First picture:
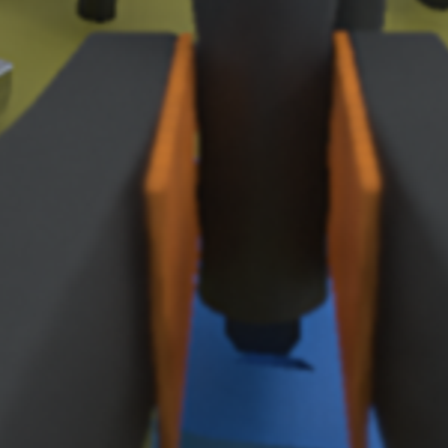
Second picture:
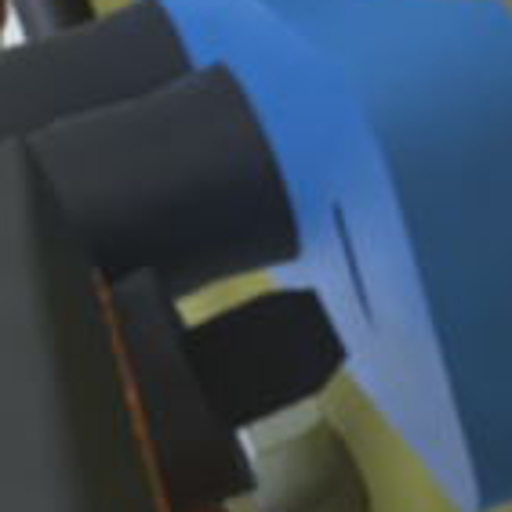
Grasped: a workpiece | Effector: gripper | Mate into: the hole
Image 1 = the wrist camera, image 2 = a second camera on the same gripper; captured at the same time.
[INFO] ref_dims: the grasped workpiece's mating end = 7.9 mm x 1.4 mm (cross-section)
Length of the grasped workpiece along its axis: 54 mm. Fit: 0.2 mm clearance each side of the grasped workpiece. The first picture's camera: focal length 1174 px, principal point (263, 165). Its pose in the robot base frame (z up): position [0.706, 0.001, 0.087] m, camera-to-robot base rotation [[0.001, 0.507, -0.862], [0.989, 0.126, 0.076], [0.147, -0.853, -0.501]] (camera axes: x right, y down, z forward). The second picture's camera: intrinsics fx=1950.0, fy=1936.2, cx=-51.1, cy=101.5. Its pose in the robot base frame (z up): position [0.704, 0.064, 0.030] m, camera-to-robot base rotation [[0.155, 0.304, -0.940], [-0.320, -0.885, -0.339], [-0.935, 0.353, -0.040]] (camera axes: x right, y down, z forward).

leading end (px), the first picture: (263, 352)
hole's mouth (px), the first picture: (275, 361)
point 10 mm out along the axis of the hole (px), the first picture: (290, 283)
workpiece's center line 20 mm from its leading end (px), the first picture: (263, 172)
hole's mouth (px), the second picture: (352, 264)
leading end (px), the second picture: (330, 317)
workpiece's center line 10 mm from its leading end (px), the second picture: (160, 396)
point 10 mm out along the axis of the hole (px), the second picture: (178, 330)
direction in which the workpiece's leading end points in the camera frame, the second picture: [0.89, -0.44, -0.12]
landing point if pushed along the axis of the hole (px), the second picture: (371, 302)
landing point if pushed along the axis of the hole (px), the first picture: (259, 370)
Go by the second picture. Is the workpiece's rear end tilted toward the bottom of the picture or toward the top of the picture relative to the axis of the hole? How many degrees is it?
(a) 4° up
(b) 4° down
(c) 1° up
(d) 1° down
b
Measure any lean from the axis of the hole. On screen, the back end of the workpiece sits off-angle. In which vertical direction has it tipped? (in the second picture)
Down
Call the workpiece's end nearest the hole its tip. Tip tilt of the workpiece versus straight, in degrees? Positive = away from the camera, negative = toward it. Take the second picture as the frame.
-10°
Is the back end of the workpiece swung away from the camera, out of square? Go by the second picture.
Yes
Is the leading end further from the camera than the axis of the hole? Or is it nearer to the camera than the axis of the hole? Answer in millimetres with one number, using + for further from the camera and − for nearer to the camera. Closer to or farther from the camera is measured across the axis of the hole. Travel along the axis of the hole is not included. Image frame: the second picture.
-0.7
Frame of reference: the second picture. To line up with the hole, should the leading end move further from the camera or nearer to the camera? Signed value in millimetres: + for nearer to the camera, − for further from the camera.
-0.7
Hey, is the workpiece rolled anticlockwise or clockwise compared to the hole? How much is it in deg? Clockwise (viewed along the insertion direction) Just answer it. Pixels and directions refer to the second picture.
10° clockwise
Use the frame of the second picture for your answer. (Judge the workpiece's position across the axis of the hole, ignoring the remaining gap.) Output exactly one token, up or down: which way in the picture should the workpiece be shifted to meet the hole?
up
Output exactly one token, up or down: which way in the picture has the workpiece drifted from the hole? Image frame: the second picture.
down
